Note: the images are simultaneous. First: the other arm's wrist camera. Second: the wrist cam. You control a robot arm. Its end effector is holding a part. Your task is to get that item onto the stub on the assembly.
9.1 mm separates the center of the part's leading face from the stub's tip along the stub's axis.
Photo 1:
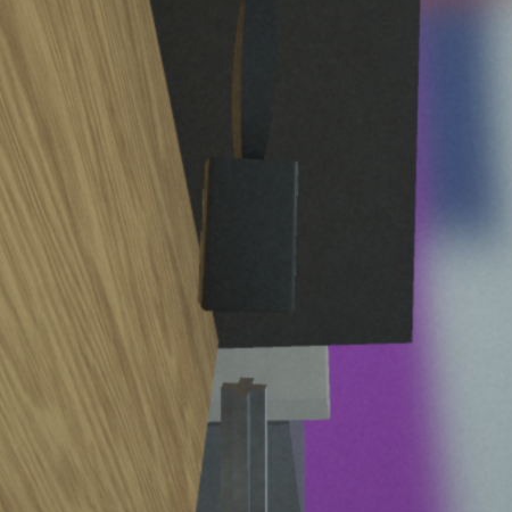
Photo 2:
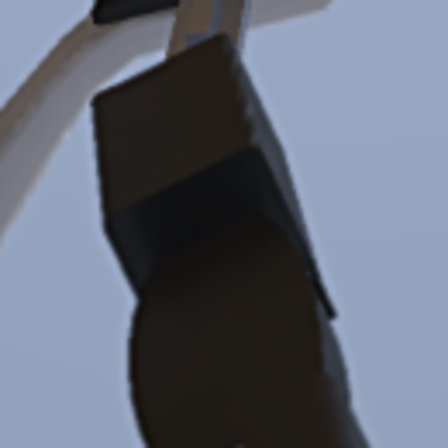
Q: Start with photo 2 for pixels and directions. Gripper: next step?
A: Swing the part's tail end 11 deg to the left and 3 deg away from the viewer, pivoting on its leading end. Roll it 16 deg clockwise, as seen from its tail end. Then guide it straight on.
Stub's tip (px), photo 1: (243, 386)
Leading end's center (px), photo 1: (243, 307)
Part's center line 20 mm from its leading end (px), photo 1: (250, 136)
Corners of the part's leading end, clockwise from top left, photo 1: (197, 302), (279, 304), (295, 313), (201, 311)
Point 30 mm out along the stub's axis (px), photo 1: (243, 126)
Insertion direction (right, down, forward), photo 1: [0.00, 1.00, 0.02]
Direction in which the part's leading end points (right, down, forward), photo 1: [-0.03, 0.98, -0.17]
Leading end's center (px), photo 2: (188, 127)
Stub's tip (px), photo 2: (201, 67)
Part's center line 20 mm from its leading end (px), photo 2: (219, 285)
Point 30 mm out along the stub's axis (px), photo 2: (148, 301)
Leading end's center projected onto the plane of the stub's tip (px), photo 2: (201, 67)
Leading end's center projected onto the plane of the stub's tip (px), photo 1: (243, 386)
